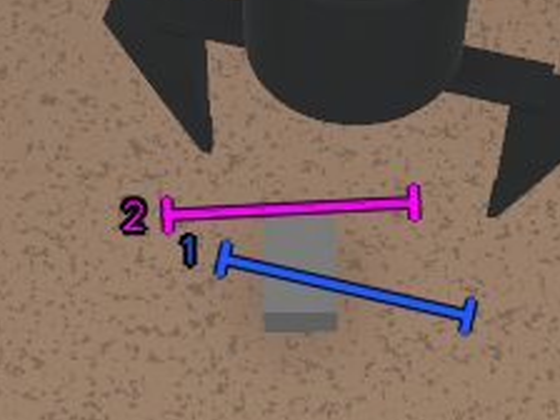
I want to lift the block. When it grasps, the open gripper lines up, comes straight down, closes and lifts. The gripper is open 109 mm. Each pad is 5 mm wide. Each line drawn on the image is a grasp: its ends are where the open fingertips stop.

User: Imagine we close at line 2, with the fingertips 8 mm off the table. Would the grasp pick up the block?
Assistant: No.
